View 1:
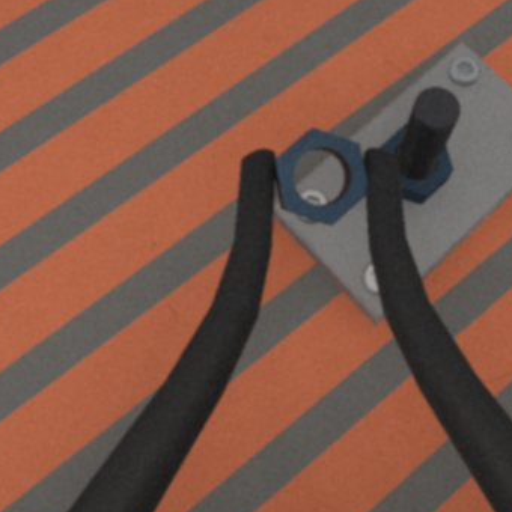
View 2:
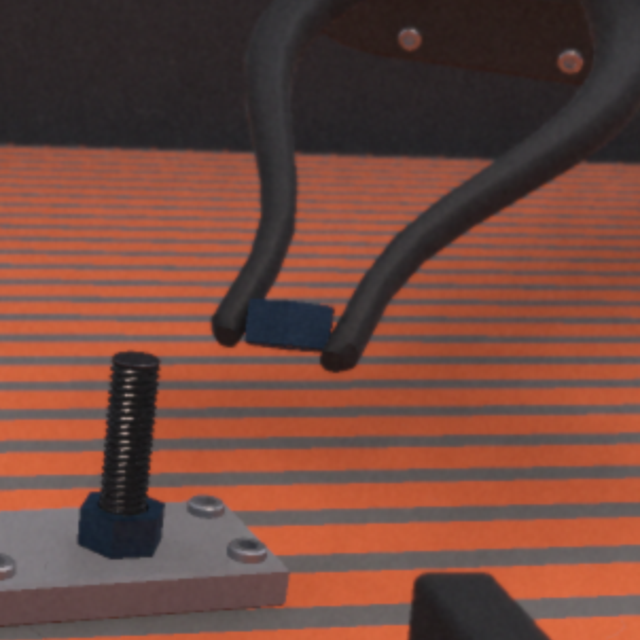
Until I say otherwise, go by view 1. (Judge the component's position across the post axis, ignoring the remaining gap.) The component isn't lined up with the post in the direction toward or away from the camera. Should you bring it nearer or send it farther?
Farther

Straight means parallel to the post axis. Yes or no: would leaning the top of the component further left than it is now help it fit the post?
yes

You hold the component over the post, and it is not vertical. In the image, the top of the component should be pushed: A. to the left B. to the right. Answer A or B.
A

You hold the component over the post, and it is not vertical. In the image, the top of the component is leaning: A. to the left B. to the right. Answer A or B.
B

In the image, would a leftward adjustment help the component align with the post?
No

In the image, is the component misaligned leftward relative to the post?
Yes

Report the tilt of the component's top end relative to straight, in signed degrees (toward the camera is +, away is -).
+15°

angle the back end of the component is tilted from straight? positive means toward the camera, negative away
+15°
